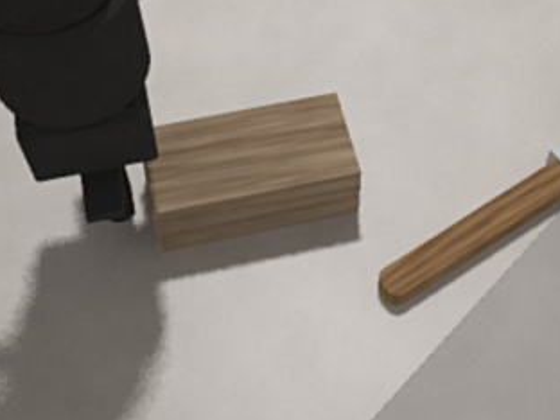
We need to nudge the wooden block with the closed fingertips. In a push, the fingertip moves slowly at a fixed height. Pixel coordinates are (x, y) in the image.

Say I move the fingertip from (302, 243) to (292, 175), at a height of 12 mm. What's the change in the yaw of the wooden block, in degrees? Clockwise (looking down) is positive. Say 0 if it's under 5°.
-34
